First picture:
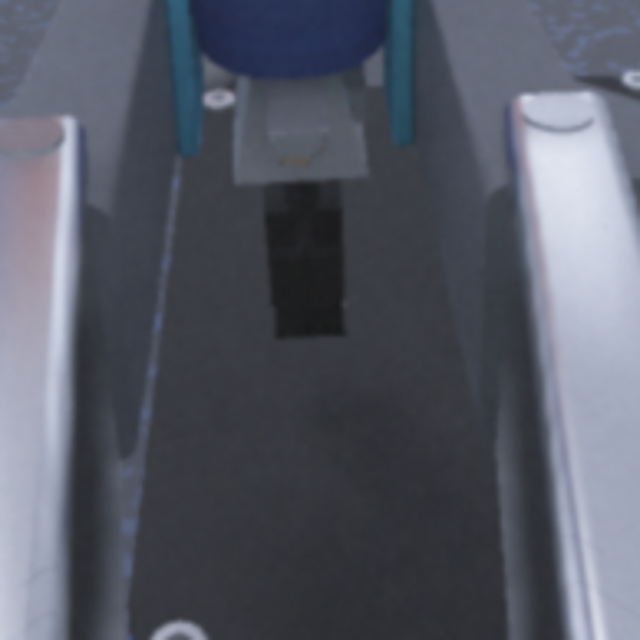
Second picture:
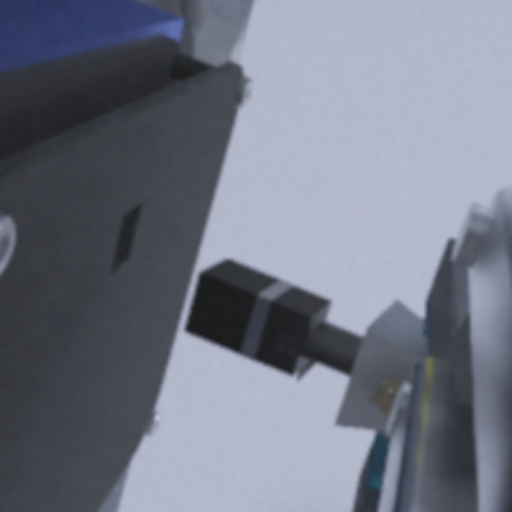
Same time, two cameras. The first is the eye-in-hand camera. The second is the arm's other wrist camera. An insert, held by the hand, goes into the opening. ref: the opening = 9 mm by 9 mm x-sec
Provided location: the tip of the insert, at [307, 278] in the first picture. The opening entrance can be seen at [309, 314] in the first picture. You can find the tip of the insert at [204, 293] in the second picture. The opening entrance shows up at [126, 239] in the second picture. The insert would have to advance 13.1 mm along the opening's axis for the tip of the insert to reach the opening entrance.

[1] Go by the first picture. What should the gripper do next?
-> Tilt the insert's back end 11° away from the viewer, pivoting on its leading end. Shift the insert 10.2 mm away from the viewer. Then guide it straight in.
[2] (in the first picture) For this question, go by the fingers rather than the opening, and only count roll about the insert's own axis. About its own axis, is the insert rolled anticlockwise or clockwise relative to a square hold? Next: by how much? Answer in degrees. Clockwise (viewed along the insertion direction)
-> 0°
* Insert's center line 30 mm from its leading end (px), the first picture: [295, 80]
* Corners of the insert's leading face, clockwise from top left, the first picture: [272, 254], [339, 250], [343, 302], [273, 306]
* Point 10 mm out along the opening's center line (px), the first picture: [307, 250]
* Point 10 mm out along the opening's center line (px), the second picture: [199, 264]
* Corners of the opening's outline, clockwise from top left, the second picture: [124, 216], [144, 201], [129, 260], [109, 278]
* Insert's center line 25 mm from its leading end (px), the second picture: [382, 366]
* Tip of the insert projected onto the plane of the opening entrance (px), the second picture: [102, 258]
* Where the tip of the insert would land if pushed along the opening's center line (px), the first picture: [310, 366]
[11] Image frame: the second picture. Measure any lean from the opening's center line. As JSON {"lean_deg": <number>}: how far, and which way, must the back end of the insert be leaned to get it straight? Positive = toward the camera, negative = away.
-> {"lean_deg": -11}
